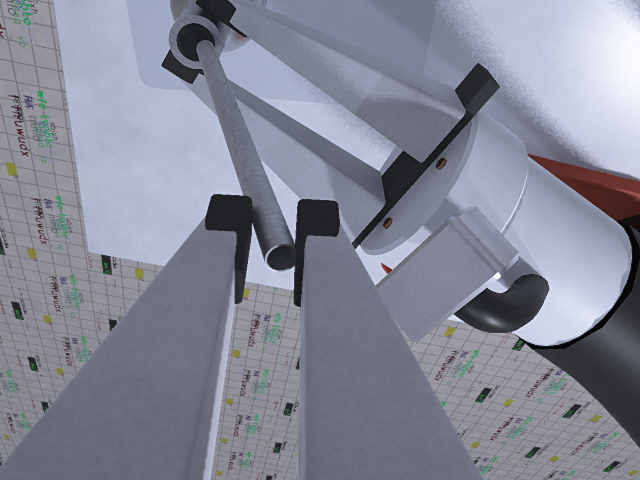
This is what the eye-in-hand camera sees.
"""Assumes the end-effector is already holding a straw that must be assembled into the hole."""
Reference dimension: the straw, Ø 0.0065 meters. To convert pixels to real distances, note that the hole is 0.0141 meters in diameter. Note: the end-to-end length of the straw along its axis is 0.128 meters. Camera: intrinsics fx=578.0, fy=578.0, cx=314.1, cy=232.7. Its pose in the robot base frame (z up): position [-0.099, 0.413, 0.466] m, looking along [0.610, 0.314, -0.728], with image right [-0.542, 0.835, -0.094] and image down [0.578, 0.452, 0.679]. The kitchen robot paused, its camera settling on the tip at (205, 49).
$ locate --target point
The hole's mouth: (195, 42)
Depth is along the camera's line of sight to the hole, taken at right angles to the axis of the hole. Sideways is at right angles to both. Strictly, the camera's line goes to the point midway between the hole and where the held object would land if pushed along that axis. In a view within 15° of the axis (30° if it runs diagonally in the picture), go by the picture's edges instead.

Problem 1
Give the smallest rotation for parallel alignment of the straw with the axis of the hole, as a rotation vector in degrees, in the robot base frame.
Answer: [13, 7, 2]
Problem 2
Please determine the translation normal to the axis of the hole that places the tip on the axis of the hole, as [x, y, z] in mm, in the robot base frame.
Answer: [2.0, -4.0, 0.4]
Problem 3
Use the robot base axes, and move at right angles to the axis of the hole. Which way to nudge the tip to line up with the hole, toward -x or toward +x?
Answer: +x
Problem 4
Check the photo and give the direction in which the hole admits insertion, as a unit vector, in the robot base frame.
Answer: [0.19, 0.00, -0.98]
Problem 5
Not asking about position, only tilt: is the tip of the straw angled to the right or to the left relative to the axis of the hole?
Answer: Left
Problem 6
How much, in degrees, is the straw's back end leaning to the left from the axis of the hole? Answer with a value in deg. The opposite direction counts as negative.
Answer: -12.8
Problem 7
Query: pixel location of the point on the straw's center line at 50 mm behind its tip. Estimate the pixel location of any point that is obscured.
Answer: (224, 101)
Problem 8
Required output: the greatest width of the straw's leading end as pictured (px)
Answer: 18 px
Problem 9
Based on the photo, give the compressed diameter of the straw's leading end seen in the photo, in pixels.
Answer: 18 px
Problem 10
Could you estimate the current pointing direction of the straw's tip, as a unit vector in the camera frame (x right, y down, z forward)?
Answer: [-0.26, -0.55, 0.79]
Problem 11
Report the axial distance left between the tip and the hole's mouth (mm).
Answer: 6 mm
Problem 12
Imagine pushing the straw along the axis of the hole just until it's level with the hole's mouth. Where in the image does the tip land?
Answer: (208, 44)
